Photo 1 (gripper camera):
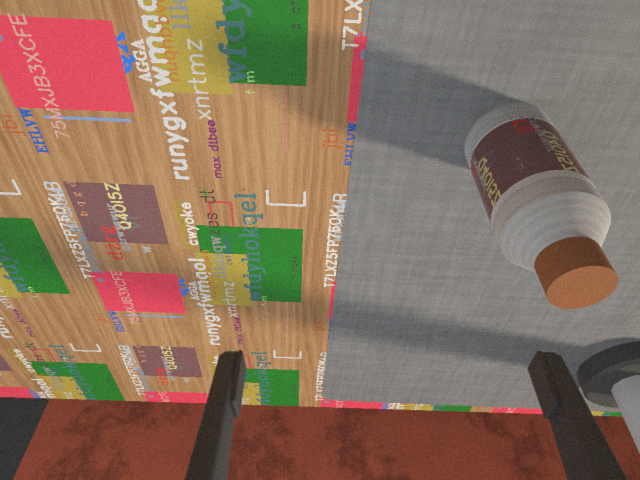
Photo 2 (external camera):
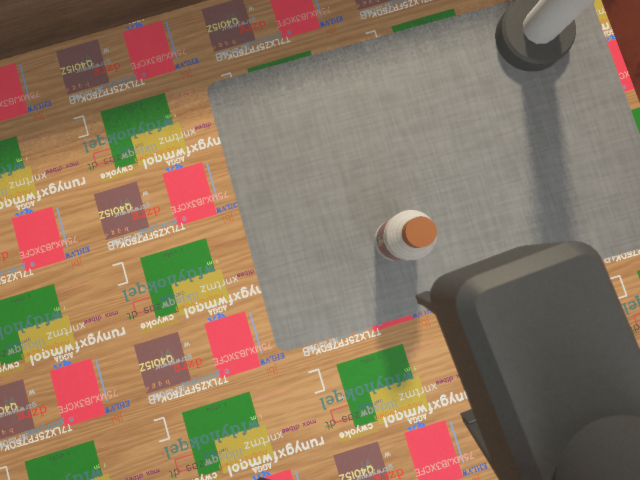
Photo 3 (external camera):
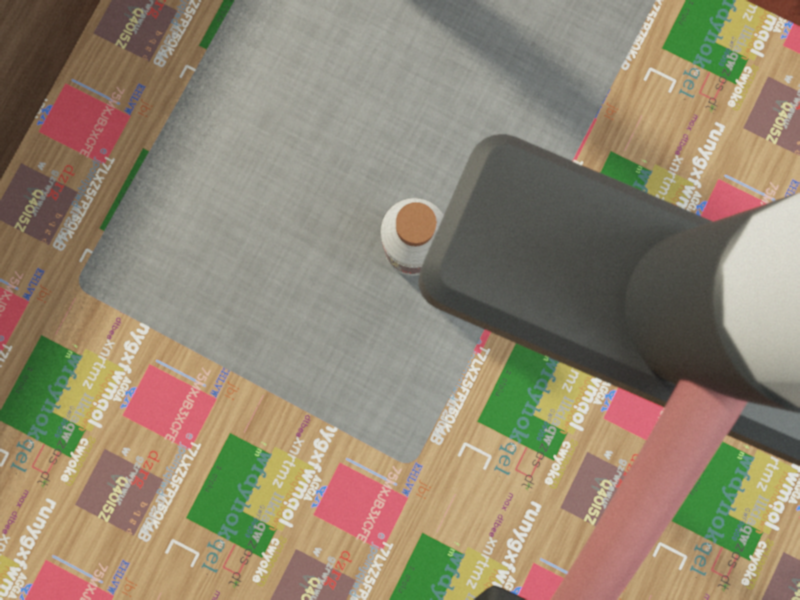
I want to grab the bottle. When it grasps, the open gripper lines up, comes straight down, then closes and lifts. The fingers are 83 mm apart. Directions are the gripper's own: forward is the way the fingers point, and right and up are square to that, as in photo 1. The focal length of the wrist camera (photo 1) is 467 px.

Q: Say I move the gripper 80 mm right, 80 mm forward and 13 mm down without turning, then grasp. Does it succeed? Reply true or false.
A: false
